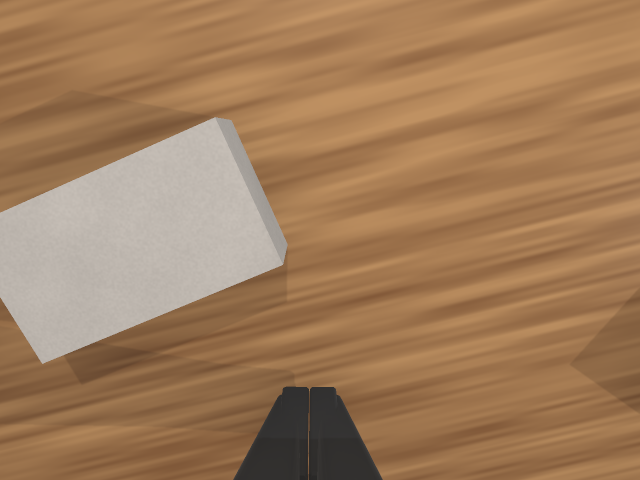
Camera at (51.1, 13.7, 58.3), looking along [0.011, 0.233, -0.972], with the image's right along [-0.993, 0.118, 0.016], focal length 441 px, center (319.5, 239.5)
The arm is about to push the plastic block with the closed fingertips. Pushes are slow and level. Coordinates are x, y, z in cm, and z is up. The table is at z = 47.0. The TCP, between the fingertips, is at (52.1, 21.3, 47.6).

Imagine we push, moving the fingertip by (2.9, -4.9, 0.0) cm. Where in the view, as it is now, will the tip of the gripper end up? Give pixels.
(170, 263)

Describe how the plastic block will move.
It slides along with almost no turn.
